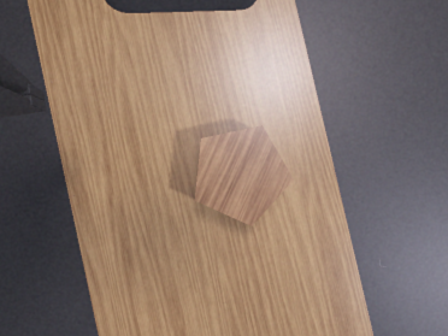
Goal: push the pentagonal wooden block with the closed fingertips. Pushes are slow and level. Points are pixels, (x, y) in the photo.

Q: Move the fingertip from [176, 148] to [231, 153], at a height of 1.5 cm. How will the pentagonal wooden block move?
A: It slides, and turns clockwise by about 15° (seen from above).

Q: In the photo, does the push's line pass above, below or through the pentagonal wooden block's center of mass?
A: Above it

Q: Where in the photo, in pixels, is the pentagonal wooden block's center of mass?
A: [240, 174]

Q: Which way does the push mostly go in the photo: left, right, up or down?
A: right
